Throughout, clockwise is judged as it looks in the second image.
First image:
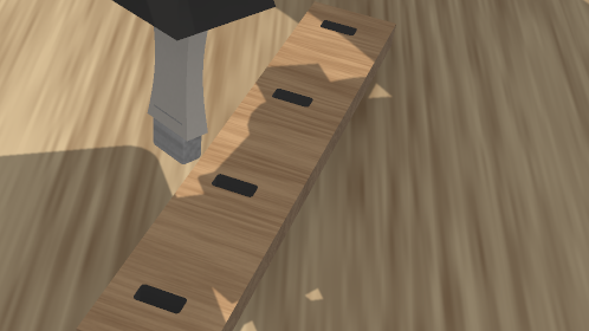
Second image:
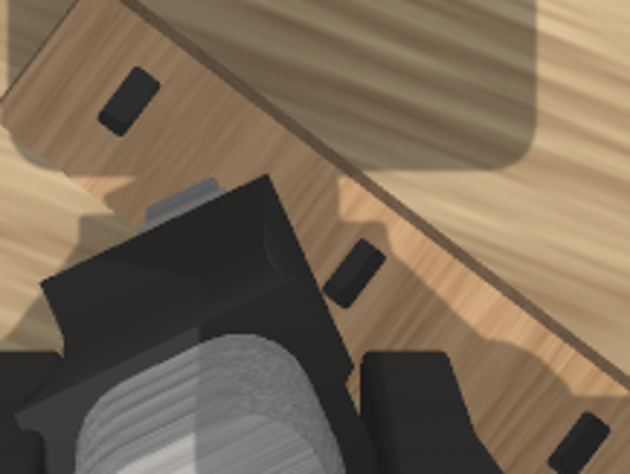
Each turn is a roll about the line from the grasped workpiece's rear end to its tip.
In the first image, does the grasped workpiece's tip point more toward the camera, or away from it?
Away

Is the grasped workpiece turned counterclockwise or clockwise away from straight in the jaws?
Counterclockwise

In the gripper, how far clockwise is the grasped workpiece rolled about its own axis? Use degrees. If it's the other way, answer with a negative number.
-24
